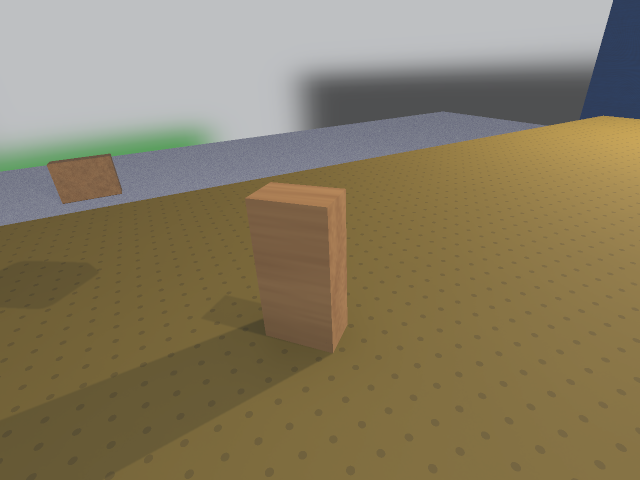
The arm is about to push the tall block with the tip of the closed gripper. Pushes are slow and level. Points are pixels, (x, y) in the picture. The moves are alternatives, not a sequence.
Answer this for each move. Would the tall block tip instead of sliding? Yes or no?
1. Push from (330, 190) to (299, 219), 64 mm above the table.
Yes
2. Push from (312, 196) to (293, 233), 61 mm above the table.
Yes
